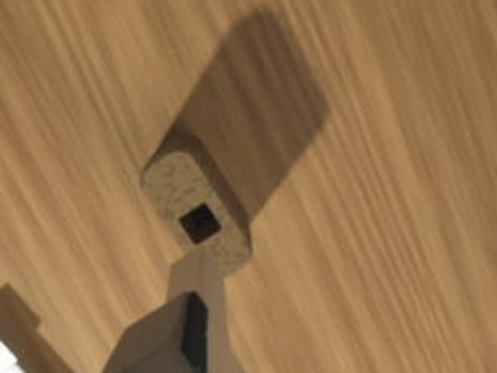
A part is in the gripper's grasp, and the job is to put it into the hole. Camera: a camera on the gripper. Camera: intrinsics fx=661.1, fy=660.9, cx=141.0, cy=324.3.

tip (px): [196, 271]
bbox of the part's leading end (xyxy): [168, 243, 225, 297]
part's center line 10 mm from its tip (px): [196, 283]
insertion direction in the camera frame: [0.11, -0.37, 0.92]
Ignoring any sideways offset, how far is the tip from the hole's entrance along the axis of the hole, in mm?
Hard to tell from nearly end-on: about 55 to 81 mm. A side view would help.
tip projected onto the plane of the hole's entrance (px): [202, 224]
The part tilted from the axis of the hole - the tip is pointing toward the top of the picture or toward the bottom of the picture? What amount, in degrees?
up, 3.0°
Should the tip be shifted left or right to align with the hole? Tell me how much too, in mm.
left, 0.9 mm
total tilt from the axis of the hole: 3.6°
